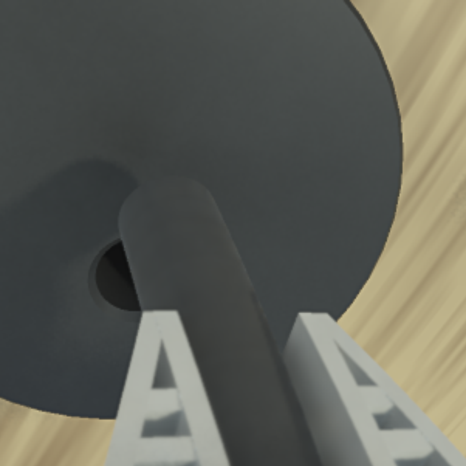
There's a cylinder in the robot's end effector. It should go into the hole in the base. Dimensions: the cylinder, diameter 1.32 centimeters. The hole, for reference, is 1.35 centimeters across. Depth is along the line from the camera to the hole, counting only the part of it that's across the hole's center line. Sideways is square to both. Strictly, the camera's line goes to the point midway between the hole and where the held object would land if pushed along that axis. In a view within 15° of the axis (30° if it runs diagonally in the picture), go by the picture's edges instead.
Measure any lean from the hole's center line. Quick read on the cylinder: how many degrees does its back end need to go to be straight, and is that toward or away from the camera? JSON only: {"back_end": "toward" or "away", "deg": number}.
{"back_end": "toward", "deg": 10.9}
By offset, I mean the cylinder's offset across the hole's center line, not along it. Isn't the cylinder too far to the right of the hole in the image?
Yes
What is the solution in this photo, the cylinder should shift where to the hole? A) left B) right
A
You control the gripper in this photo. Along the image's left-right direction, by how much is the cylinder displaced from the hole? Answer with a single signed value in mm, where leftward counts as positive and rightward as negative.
-6 mm
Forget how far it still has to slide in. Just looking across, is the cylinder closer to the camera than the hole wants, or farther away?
closer
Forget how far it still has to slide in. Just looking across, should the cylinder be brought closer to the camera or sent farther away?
farther away
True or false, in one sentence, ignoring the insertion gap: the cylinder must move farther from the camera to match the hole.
True, it must move farther from the camera.
